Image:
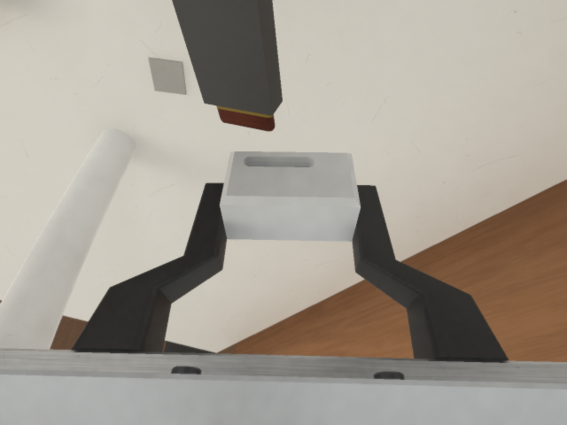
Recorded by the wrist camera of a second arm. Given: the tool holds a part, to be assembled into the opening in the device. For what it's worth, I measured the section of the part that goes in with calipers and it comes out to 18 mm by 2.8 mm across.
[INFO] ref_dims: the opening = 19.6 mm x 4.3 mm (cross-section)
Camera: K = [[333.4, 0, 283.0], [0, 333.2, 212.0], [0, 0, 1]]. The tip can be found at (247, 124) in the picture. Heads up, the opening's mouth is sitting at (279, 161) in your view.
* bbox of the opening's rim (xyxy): [243, 156, 314, 167]
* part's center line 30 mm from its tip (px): (224, 13)
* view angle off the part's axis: 55 degrees
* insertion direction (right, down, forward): [0.00, 0.66, 0.75]
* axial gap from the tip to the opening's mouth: 2.4 mm
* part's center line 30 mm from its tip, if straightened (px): (236, 11)
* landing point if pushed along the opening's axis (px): (248, 131)
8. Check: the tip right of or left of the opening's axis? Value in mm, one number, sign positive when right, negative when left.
-8.3
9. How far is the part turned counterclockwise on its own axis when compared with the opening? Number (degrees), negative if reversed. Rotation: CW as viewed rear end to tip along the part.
-22
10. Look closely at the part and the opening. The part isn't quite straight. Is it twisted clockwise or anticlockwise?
clockwise
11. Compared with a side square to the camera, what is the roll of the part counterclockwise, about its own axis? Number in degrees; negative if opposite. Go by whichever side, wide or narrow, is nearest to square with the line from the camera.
-34
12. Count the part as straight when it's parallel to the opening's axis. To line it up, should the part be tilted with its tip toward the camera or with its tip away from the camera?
Tilt it 2° with its tip toward the camera.
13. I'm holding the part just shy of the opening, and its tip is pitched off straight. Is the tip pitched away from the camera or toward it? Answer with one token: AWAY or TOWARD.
AWAY
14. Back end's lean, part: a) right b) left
b
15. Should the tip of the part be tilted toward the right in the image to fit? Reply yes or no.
no
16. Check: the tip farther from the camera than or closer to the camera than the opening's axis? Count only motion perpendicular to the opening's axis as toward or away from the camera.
farther
